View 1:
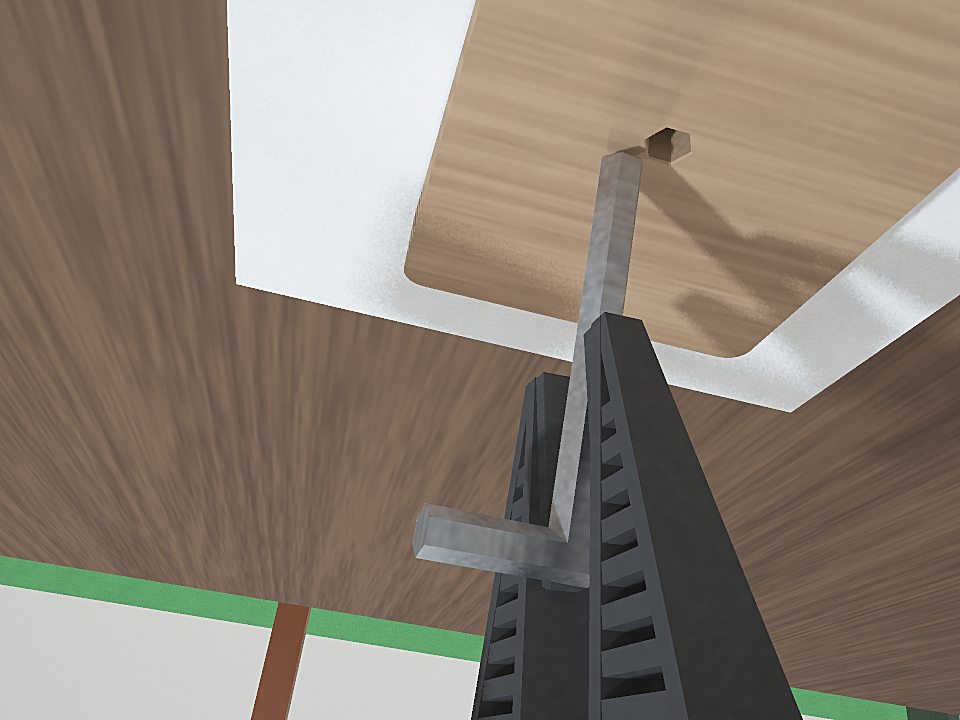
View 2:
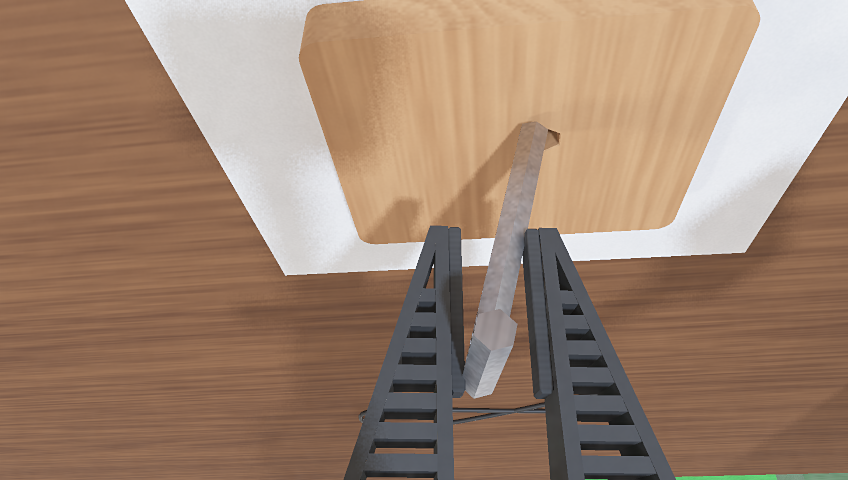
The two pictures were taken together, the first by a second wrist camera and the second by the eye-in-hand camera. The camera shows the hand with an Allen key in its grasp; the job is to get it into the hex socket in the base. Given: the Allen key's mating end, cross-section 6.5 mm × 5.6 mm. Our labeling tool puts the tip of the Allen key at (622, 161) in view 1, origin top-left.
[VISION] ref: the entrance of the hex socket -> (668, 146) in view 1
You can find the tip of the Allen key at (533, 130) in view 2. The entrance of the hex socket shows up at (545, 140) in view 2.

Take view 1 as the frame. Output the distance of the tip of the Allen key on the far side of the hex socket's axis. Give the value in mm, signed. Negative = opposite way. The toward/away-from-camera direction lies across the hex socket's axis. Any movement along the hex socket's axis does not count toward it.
+0.7

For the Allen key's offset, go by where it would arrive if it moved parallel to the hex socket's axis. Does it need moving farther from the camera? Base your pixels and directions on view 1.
No.

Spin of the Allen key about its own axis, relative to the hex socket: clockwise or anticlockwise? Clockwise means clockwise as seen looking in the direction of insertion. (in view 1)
clockwise

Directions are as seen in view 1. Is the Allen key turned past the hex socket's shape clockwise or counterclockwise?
clockwise

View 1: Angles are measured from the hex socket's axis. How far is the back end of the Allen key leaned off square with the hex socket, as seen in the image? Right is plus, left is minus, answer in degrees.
-5°

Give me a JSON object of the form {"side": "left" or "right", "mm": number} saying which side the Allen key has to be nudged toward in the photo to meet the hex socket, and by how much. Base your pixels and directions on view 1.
{"side": "right", "mm": 6.5}

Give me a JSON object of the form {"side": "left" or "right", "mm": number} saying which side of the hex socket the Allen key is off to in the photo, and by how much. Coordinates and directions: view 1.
{"side": "left", "mm": 6.5}

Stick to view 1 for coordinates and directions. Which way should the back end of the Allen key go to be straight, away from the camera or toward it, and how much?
Toward the camera, 14 degrees.

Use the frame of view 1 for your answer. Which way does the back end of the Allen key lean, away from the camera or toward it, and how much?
Away from the camera, 14 degrees.

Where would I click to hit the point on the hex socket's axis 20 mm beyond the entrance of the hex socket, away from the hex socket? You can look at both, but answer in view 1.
(668, 259)

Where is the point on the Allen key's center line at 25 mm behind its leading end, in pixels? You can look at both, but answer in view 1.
(599, 325)

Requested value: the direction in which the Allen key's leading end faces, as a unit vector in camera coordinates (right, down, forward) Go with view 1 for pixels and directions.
[0.17, -0.95, 0.25]

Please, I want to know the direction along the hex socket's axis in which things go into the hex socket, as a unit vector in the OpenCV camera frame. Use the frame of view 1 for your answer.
[0.12, -0.86, 0.49]

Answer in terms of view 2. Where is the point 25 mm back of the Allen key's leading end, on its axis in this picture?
(513, 224)

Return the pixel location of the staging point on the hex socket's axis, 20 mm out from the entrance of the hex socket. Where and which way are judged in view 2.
(556, 212)

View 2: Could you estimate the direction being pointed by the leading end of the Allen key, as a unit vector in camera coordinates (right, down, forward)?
[0.26, -0.82, 0.51]

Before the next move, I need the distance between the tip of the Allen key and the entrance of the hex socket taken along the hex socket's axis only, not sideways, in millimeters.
2.0

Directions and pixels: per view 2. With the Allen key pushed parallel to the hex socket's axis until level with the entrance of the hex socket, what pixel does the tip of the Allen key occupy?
(533, 123)

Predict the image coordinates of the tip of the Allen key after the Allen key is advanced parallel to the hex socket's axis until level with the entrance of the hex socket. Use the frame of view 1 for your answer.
(622, 151)
